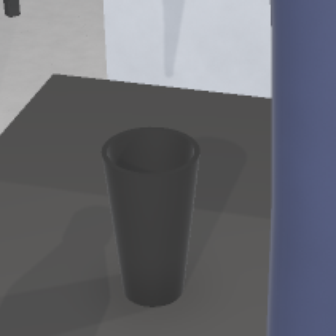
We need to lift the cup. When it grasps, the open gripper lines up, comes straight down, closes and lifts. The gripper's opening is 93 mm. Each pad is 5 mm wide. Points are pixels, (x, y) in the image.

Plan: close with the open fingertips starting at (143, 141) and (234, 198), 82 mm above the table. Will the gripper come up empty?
Yes.
